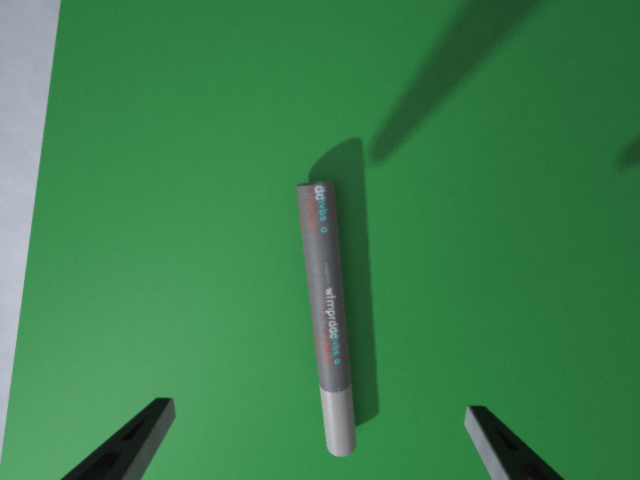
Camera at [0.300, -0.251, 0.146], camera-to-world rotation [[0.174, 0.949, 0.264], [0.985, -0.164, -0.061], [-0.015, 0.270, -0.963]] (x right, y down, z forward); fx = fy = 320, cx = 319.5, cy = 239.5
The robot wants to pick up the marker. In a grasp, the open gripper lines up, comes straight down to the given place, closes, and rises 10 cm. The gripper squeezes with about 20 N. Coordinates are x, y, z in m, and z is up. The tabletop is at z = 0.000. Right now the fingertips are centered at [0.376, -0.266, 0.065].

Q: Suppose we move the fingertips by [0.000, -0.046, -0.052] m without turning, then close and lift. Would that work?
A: No

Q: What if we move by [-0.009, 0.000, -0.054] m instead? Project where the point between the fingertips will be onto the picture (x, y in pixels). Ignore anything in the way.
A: [318, 304]

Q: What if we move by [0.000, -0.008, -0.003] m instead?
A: [296, 406]
